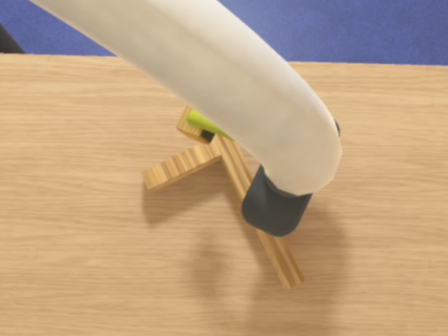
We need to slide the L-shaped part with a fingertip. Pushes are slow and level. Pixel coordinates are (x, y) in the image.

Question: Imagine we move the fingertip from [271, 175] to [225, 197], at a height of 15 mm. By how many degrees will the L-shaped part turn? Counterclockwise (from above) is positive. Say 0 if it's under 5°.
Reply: 0
